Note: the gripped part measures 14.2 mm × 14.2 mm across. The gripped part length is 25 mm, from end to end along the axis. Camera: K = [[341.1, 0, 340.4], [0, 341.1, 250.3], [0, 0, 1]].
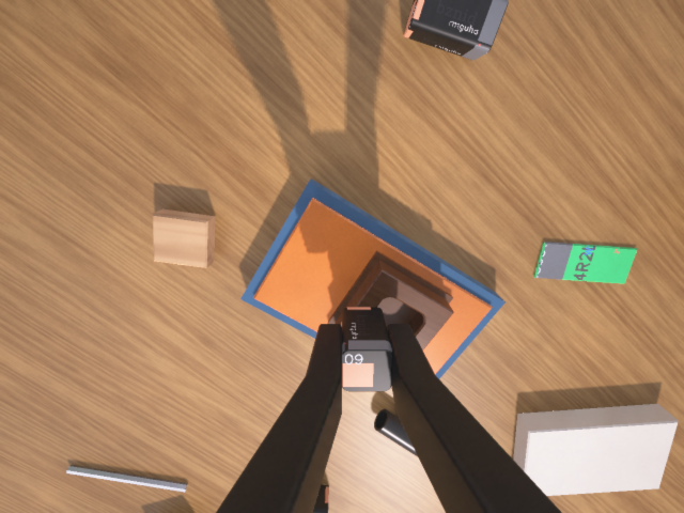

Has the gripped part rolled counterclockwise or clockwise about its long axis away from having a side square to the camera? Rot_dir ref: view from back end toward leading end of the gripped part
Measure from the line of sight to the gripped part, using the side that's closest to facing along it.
clockwise

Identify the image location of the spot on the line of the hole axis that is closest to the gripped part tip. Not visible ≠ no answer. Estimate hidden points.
[393, 325]

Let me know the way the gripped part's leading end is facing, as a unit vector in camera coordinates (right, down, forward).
[0.00, -0.32, 0.95]

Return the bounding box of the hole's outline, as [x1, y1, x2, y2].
[359, 294, 428, 354]

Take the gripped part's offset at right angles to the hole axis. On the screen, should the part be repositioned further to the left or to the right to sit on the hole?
It should be repositioned further to the right.

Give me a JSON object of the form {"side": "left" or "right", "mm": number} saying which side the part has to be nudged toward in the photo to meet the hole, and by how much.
{"side": "right", "mm": 10.9}

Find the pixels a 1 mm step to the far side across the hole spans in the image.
2.5

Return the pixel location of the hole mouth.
[393, 325]

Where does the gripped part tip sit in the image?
[361, 324]

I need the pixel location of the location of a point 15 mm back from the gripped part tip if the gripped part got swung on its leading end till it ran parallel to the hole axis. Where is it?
[364, 350]

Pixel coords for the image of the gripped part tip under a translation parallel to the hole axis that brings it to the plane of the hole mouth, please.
[361, 324]

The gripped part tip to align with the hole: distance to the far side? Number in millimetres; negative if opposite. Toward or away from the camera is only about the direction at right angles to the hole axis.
2.5

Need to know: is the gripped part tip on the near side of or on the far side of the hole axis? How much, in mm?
near side, 2.5 mm

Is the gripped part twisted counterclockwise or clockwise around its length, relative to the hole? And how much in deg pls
counterclockwise, 32 deg

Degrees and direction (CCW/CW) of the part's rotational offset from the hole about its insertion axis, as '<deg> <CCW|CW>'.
32 CCW

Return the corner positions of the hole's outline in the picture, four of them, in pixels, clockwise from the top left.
[387, 294], [428, 318], [399, 354], [359, 332]

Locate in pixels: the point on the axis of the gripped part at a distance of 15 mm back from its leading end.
[364, 350]
